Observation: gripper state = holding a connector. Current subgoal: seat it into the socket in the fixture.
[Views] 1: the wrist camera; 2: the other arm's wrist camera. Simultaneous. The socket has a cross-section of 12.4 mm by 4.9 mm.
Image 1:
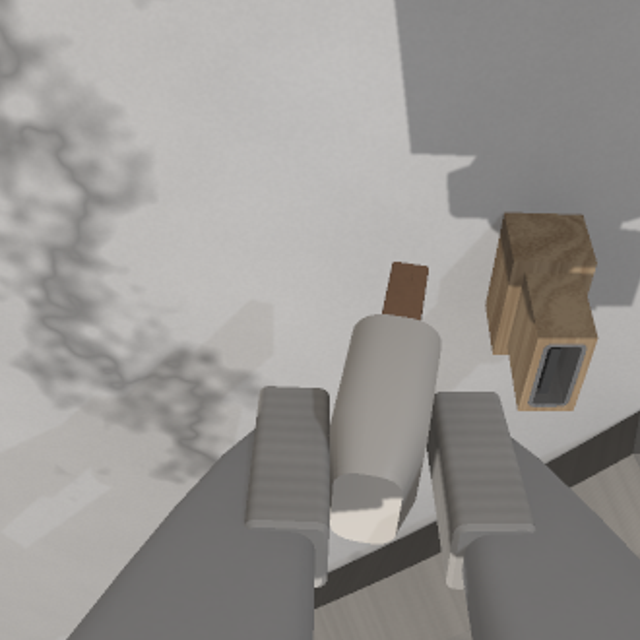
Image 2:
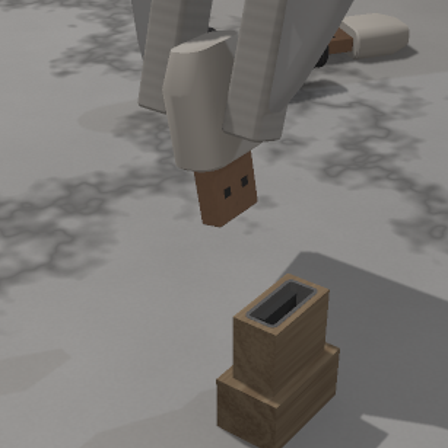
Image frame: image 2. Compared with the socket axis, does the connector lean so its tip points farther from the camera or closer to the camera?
closer
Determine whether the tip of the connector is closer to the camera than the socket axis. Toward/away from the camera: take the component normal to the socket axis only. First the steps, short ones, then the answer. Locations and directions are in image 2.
Image 2: tip at [230, 213], socket at [282, 302]
Image 1: tip at [406, 297], socket at [556, 376]
Let g be the gap along the axis, d the offset away from image 2's camera, and s the offset to the right in image 2
s ≈ -9.4 mm
In image 2 it looks 16.5 mm out along the axis: 0.82 g + 0.58 d + 0.02 s = 16.5
In image 1 it looks -13.5 mm out along the axis: 0.78 g - 0.6 d - 0.17 s = -13.5
Solving: g = 1.3 mm, d = 26.9 mm
Final answer: no
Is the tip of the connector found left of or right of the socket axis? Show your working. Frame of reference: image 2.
Tip at [230, 213], socket at [282, 302]
Gap along the axis ≈ 1.5 mm
Pushed straight in, it lands at [230, 220]
Its miss has a component of 53.0 px left
Scale that way ≈ 5.64 px/mm
Offset = 53.0 / 5.64 = 9.4 mm
Final answer: left
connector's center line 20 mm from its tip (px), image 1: [382, 421]
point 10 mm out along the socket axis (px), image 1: [567, 432]
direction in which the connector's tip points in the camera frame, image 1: [0.19, -0.56, 0.80]
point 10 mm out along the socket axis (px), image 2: [284, 251]
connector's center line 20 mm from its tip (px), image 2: [214, 110]
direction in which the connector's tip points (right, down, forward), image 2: [0.16, 0.83, 0.53]
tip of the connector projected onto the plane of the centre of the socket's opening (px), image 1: [406, 289]
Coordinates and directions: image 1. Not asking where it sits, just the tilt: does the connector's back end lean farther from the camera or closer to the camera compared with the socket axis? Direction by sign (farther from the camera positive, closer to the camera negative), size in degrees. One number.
-2
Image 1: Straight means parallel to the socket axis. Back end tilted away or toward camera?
toward
